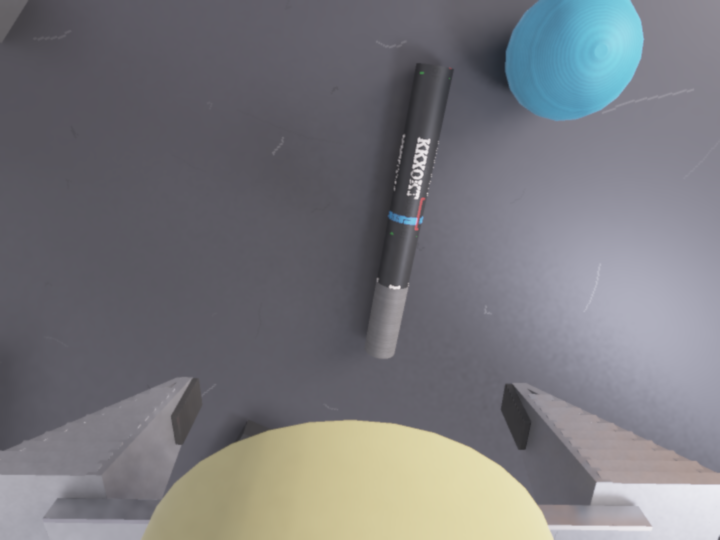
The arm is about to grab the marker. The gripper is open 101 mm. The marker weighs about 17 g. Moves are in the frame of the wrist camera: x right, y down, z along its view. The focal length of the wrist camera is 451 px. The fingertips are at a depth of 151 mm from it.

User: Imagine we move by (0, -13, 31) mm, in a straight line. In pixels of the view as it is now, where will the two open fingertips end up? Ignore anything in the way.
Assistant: (227, 339) and (478, 344)

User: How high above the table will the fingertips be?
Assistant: 58 mm

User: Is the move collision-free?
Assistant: Yes.
